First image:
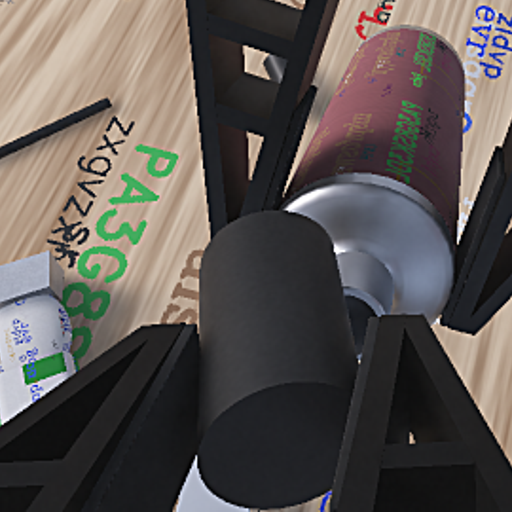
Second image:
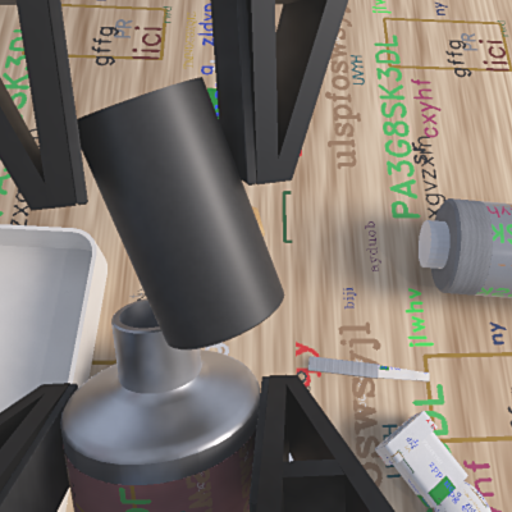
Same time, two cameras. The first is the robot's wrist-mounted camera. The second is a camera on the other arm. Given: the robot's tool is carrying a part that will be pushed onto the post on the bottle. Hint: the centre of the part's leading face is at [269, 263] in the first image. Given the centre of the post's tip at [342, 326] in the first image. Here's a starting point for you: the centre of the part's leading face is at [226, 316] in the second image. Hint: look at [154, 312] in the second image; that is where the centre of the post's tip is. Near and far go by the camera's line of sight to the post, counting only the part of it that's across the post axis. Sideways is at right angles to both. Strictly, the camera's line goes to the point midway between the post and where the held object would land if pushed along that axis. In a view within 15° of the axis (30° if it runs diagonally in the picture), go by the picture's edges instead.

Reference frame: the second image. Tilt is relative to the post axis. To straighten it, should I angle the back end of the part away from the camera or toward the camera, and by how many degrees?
Toward the camera, 6 degrees
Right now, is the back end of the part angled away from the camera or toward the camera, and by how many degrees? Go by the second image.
Away from the camera, 6 degrees
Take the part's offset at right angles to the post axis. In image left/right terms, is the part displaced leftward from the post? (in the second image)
No
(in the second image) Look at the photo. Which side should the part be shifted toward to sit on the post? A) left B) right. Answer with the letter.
A
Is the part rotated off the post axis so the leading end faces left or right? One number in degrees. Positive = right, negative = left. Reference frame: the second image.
+16
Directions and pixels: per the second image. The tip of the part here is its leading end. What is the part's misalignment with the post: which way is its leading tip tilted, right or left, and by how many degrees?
Right, 16 degrees
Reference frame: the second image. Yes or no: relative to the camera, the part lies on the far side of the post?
No
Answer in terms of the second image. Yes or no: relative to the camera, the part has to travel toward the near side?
No
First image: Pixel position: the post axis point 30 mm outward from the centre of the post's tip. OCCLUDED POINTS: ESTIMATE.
[294, 508]
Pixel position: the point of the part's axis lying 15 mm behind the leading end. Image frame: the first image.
[277, 348]
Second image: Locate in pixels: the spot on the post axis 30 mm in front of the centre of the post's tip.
[130, 92]
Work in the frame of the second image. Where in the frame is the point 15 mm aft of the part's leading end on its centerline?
[181, 207]
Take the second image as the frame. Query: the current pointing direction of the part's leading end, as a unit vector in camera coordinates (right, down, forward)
[0.33, 0.92, 0.23]
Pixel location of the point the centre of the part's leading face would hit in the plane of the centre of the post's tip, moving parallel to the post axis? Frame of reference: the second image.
[227, 334]
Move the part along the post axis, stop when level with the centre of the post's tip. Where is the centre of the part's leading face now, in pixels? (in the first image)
[273, 253]
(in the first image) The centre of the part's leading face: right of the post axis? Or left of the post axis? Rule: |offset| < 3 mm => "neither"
left
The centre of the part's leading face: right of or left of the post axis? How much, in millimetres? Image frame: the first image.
11.1 mm left
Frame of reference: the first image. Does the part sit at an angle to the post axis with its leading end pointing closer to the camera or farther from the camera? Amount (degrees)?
2° closer
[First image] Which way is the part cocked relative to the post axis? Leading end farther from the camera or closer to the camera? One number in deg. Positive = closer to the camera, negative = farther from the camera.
+2
